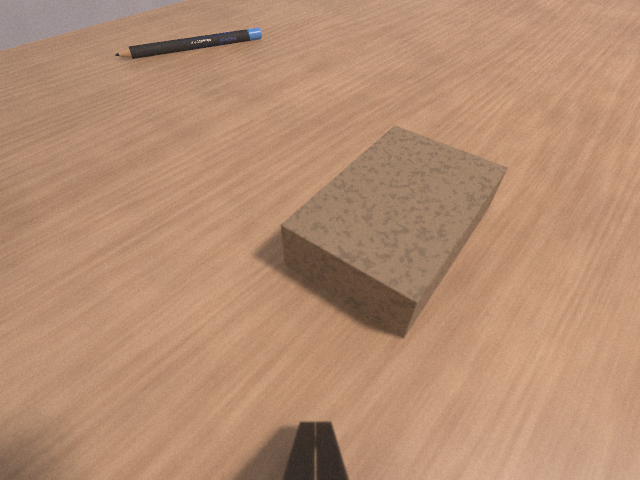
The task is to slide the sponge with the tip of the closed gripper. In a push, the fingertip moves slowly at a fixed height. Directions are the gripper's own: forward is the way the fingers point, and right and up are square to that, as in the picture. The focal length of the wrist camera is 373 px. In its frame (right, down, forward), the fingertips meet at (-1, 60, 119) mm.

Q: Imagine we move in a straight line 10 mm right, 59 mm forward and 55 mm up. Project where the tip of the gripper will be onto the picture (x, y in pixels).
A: (338, 239)

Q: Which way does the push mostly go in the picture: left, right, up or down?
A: up

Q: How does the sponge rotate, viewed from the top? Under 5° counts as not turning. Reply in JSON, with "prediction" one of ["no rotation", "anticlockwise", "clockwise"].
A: {"prediction": "clockwise"}

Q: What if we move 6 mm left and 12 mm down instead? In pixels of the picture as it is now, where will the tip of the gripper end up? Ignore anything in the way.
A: (296, 465)
